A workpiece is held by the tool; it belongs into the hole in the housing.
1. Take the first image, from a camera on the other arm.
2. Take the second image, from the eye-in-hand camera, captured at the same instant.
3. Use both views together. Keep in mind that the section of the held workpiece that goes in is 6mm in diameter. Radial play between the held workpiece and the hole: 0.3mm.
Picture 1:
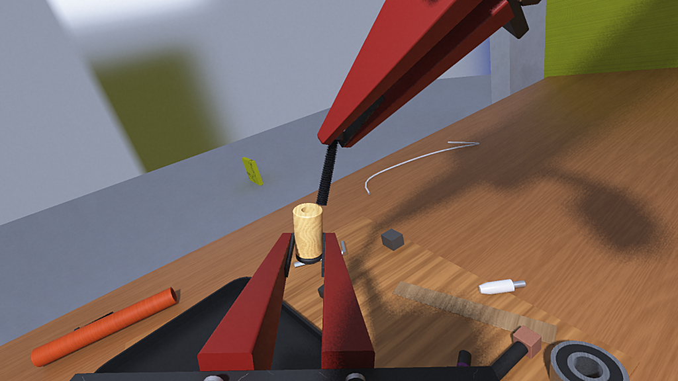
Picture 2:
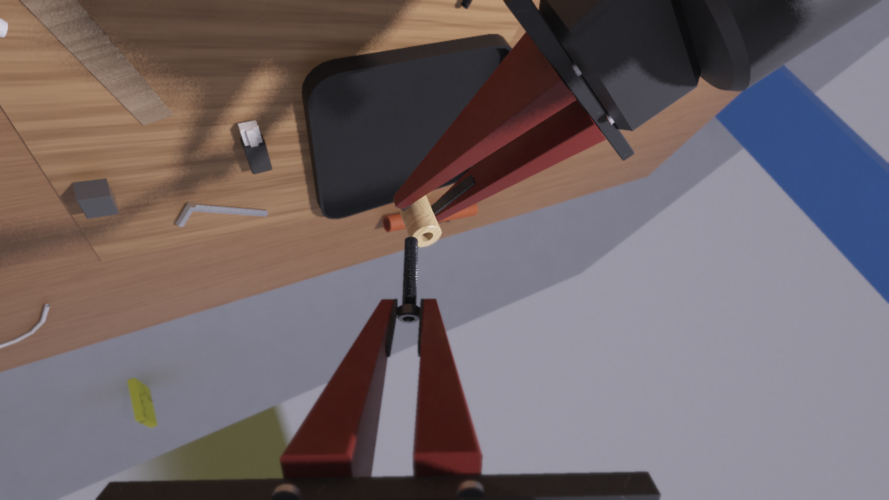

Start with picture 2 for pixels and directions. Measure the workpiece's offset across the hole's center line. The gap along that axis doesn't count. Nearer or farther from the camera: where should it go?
farther
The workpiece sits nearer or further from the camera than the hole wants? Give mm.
Nearer, 3.6 mm.
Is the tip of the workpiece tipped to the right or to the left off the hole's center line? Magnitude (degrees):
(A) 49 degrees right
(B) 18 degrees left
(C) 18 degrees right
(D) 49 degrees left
C
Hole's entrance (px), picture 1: (307, 209)
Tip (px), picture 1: (321, 204)
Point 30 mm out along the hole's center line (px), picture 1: (305, 152)
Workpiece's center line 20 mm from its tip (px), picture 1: (328, 165)
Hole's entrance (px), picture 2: (426, 237)
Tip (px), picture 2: (411, 239)
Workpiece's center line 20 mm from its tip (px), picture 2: (410, 279)
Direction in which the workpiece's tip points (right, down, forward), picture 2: [-0.02, -0.83, 0.55]
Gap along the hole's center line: 1.0 mm
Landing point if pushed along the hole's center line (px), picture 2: (410, 238)
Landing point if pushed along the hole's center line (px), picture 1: (321, 205)
